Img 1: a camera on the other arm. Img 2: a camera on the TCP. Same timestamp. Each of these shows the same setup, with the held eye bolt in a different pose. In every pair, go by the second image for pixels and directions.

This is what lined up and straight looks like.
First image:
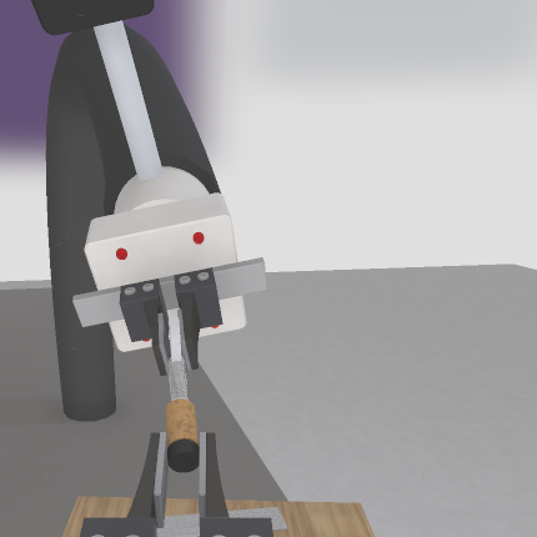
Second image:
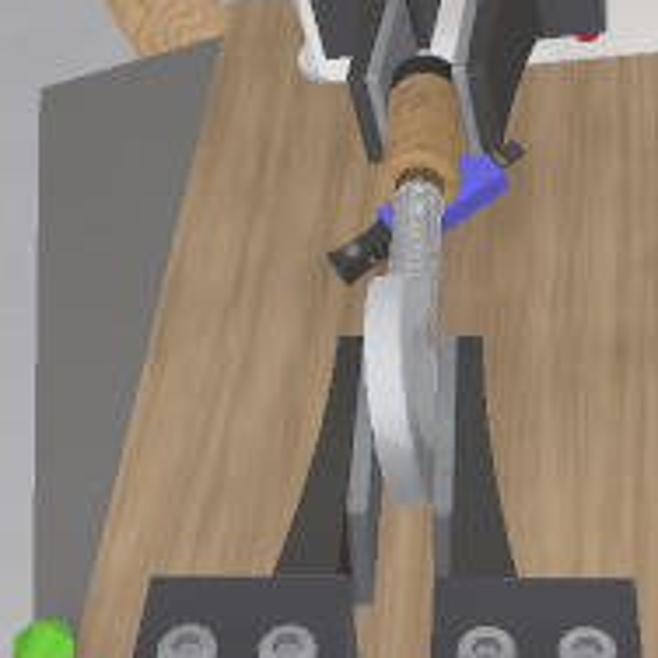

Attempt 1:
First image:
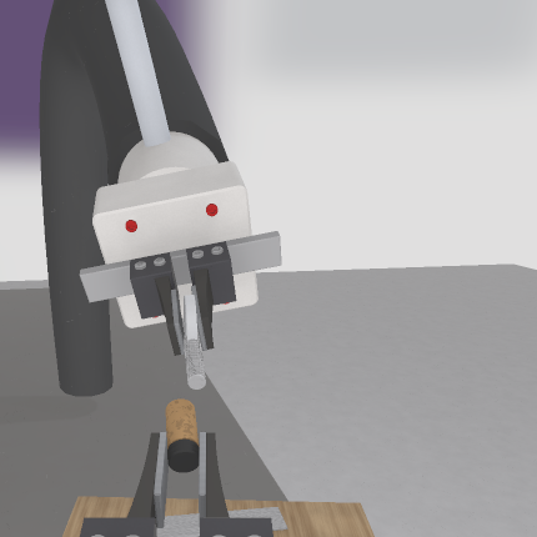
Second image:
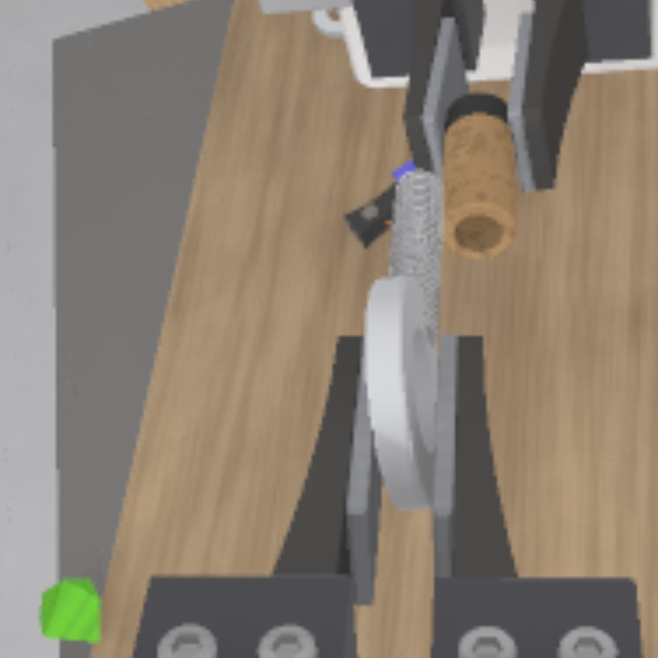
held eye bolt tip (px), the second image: (419, 187)
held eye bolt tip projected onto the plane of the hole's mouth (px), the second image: (420, 181)
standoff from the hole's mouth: 1.3 mm
